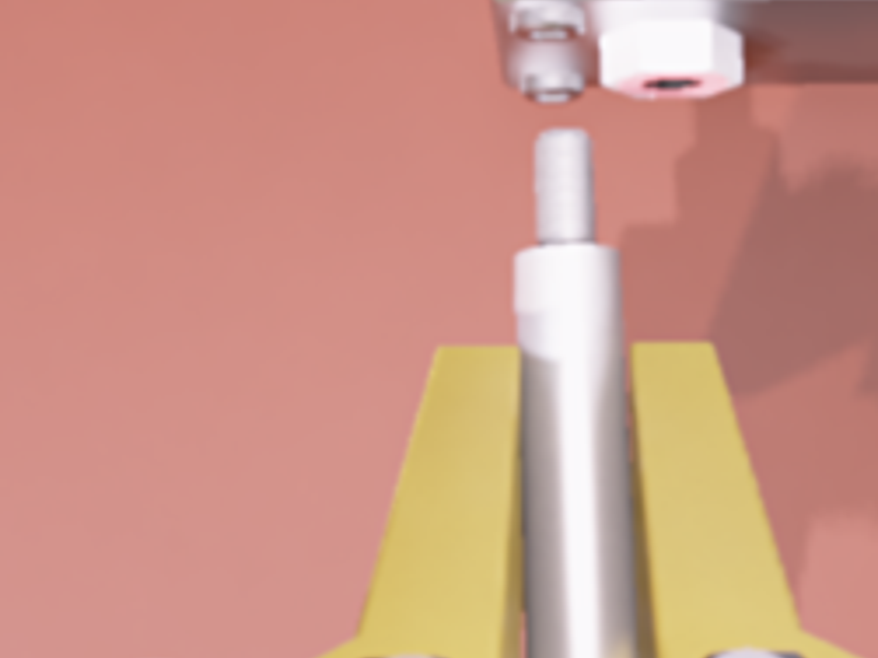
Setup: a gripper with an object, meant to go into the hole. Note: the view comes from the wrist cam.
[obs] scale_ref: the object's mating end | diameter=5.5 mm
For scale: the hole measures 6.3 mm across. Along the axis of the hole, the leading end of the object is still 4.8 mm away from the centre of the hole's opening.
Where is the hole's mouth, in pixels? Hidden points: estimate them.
[672, 83]
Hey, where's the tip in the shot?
[563, 133]
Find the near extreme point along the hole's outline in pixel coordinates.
[673, 76]
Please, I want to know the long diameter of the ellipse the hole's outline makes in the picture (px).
65 px
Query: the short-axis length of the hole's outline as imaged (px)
15 px
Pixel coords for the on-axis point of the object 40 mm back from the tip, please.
[580, 614]
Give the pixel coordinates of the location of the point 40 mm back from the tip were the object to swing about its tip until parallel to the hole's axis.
[567, 614]
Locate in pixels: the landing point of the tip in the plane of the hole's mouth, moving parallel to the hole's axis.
[562, 82]
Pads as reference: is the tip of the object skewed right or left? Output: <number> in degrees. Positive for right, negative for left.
-2
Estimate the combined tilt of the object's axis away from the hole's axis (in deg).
2°
